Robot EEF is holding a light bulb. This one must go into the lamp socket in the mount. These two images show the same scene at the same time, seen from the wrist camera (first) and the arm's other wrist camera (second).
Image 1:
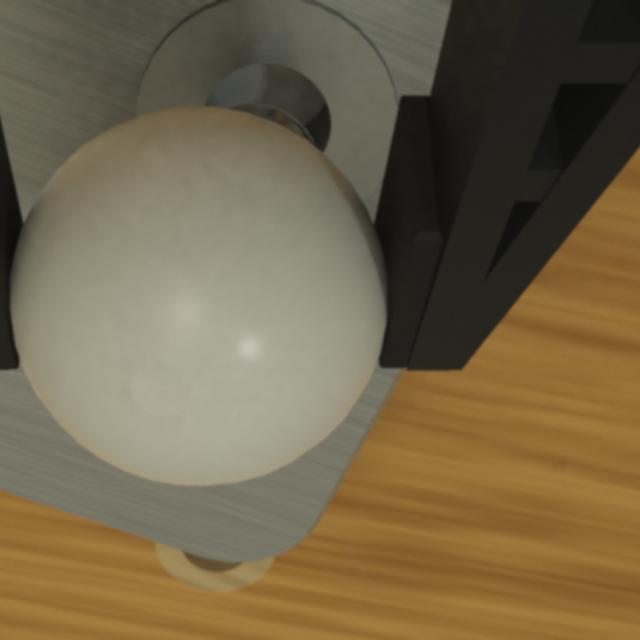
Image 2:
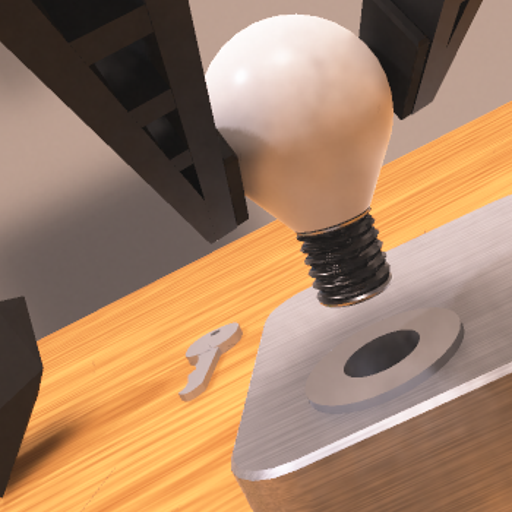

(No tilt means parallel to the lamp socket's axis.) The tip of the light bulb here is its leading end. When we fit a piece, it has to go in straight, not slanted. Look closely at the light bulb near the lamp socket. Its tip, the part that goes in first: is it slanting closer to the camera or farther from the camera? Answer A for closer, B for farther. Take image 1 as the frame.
B
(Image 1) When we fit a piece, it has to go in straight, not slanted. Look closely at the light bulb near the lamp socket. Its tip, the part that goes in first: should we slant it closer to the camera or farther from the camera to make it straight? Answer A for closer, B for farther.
A
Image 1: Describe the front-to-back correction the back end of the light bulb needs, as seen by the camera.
Leaning away from the camera
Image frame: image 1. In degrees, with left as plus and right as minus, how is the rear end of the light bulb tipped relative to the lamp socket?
+6.4°
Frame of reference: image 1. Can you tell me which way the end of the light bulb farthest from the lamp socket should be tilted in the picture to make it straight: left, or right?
Right
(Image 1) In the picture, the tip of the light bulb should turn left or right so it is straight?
left
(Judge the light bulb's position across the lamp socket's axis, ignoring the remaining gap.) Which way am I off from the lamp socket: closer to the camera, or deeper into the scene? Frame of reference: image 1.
Closer to the camera.
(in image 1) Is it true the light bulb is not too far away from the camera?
Yes
